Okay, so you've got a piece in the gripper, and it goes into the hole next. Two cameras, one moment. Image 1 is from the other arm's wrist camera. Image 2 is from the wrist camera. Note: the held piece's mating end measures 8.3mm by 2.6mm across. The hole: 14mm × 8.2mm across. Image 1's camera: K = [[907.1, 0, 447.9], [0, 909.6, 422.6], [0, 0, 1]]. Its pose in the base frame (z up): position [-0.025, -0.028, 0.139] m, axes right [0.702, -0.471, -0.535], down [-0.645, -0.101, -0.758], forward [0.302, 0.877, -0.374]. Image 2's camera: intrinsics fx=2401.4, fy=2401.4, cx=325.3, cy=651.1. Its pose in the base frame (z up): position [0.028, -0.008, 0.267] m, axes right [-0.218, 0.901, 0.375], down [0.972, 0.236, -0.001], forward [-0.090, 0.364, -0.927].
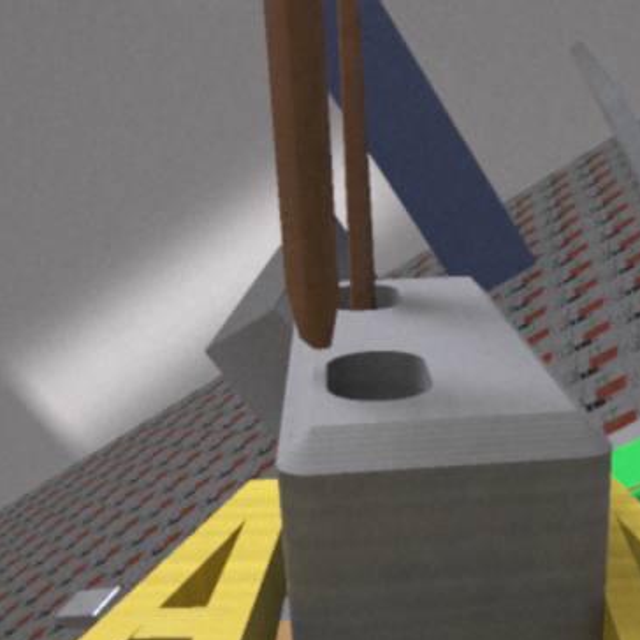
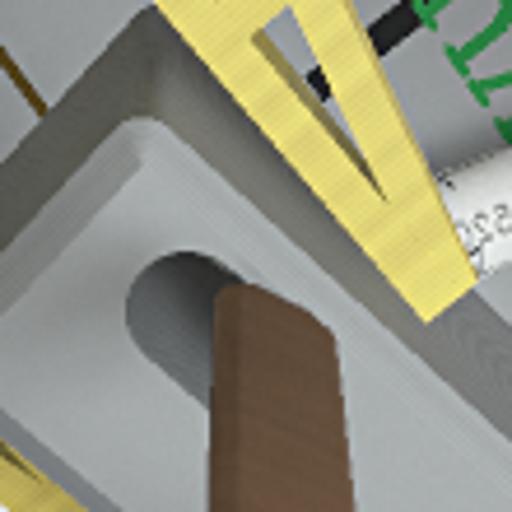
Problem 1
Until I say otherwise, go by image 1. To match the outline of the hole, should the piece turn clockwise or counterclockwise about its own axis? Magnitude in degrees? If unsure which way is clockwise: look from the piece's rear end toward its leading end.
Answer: 16.9° clockwise

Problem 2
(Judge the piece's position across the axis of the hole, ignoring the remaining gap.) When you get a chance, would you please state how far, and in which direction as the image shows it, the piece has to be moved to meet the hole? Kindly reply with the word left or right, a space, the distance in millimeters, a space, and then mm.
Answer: right 4.8 mm
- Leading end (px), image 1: x=314, y=341
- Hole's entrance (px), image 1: x=377, y=373
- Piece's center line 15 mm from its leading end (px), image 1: x=301, y=141
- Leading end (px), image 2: x=274, y=306
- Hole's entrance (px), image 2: x=220, y=341
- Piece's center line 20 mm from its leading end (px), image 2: x=279, y=411
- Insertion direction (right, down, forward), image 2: [-0.04, -0.43, 0.90]
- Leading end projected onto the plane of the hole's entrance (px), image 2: x=274, y=293
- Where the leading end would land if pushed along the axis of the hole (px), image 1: x=317, y=375

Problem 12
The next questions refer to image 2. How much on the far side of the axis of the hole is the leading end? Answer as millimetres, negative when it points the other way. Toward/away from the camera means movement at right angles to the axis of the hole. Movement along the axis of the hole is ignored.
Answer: -3.2

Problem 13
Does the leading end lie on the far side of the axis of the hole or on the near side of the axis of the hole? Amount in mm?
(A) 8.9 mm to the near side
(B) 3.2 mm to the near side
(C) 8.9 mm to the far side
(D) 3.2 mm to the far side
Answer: B
